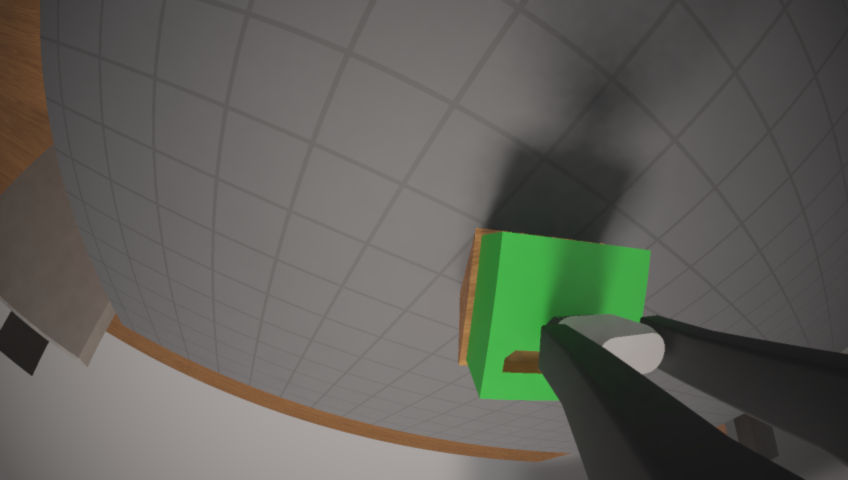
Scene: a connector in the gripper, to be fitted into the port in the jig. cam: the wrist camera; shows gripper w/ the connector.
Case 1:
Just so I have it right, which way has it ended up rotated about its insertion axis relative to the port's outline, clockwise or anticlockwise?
Anticlockwise
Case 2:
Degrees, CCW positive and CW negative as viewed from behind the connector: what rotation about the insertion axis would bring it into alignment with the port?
-6°
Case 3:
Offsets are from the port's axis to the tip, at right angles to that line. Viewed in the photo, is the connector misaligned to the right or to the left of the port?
Right
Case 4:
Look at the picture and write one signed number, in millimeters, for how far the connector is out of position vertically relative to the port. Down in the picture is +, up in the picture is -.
-12 mm
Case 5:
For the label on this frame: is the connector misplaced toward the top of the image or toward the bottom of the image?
Top
